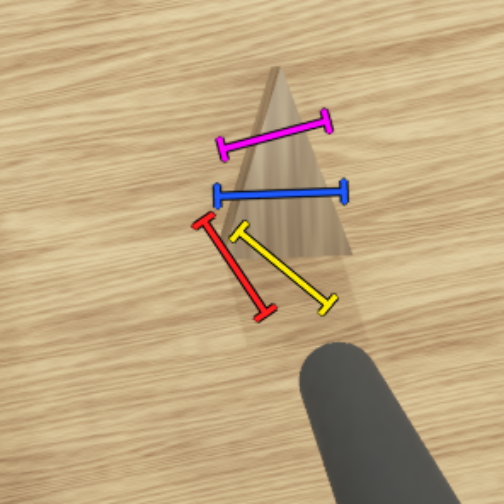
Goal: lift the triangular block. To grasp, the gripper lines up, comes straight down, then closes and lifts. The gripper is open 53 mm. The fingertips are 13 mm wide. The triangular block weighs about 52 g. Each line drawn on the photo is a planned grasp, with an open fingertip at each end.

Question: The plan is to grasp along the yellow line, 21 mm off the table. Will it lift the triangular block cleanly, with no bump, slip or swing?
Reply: No.
